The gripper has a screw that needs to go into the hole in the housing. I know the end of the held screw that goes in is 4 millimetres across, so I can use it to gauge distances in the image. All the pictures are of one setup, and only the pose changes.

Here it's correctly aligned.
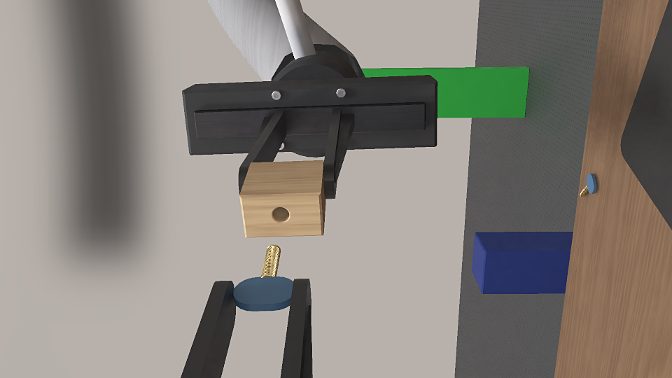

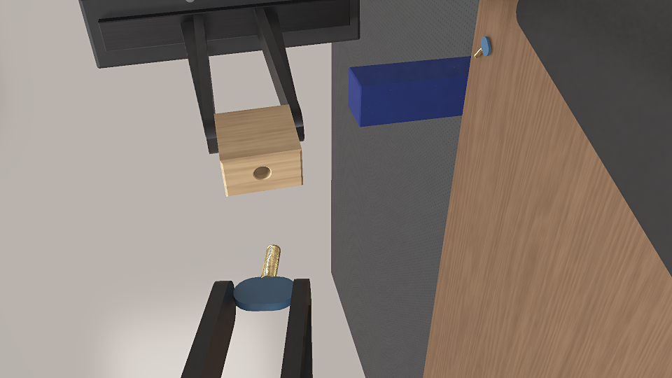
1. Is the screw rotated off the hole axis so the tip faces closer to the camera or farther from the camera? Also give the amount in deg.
Farther, 18°
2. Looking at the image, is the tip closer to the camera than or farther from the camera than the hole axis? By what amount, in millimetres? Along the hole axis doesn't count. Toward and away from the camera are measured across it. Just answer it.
Farther, 2.6 mm

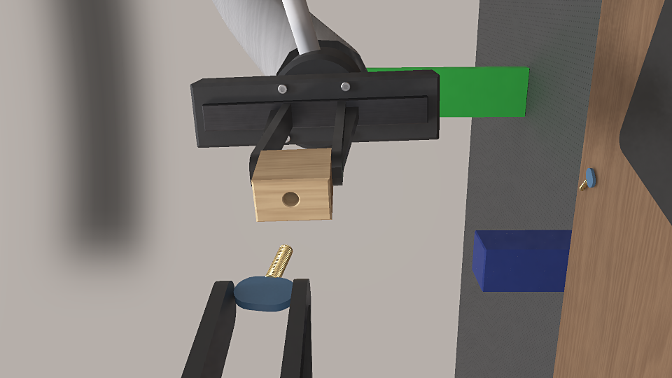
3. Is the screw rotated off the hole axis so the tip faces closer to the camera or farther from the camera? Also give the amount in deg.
Closer, 2°
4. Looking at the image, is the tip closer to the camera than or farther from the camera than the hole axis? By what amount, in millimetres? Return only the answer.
Farther, 0.3 mm
